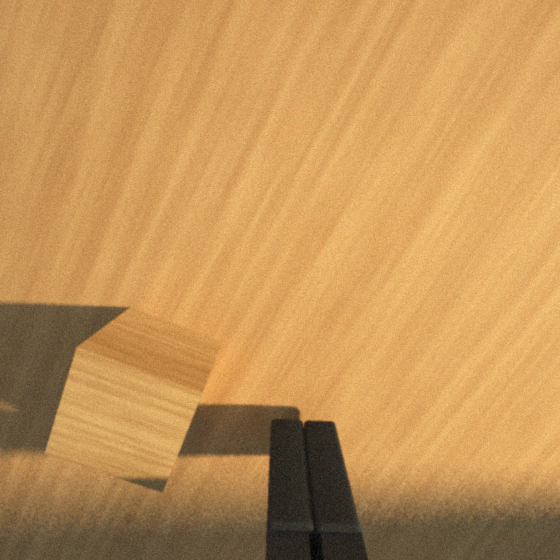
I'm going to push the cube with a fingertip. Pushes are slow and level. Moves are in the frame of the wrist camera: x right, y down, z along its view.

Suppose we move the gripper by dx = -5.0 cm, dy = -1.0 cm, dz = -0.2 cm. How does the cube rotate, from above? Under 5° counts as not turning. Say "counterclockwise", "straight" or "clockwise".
clockwise

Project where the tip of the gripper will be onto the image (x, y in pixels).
[133, 415]

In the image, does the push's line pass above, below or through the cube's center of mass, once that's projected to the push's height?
Below it
